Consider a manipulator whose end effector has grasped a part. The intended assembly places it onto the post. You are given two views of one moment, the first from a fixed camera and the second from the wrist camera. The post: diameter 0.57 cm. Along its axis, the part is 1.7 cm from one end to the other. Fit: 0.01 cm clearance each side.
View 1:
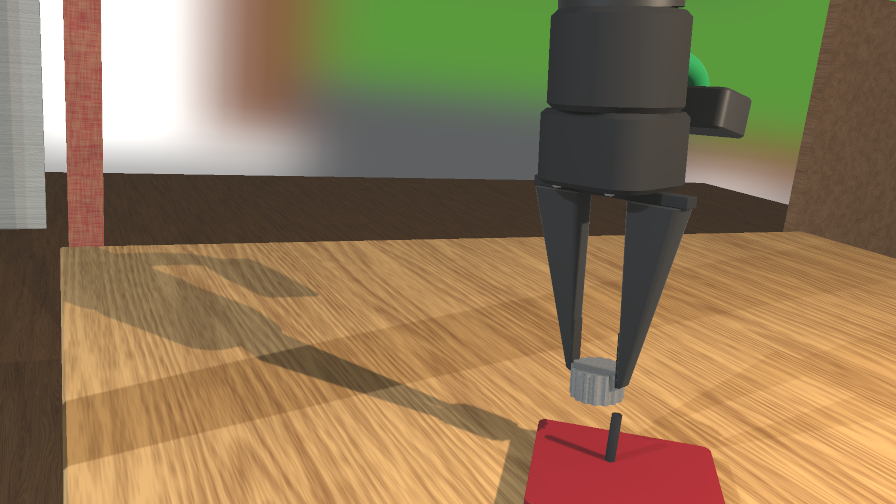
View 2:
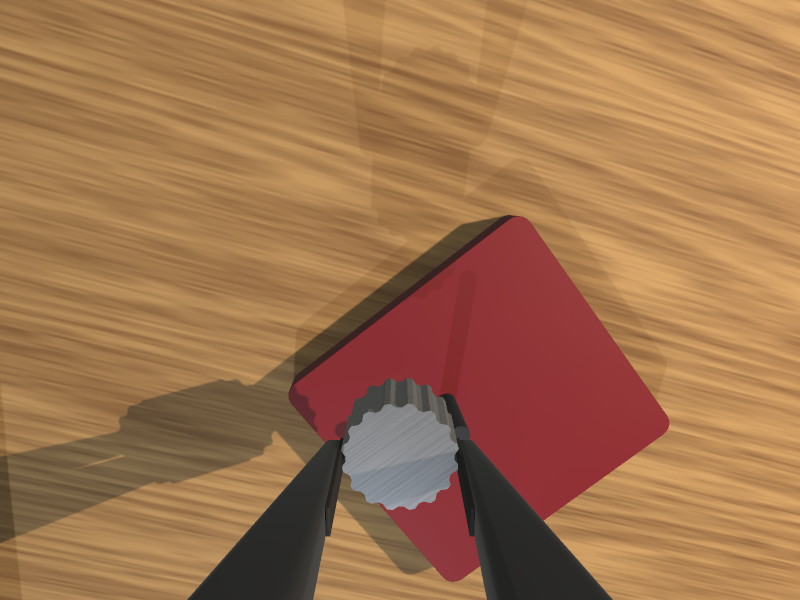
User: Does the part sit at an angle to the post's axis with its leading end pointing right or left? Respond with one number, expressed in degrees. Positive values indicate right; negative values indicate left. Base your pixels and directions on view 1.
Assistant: 4
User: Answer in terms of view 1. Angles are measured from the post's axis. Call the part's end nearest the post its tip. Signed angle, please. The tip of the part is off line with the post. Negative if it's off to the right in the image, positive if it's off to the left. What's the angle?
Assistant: -4°
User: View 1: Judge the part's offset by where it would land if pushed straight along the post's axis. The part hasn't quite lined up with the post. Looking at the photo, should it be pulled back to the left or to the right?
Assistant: It should be pulled back to the right.
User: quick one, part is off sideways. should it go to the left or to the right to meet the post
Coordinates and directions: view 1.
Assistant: to the right
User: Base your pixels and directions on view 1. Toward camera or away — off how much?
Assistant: 14 mm away from the camera.
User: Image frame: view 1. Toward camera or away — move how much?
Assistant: 14 mm toward the camera.
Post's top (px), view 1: (617, 414)
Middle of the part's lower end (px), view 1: (596, 395)
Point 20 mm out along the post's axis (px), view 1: (622, 380)
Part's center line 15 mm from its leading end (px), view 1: (598, 370)
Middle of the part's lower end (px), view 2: (400, 427)
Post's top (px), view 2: (460, 435)
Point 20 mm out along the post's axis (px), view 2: (474, 468)
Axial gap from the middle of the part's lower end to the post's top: 3 mm
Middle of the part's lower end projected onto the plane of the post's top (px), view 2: (399, 422)
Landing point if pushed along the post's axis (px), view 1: (595, 400)
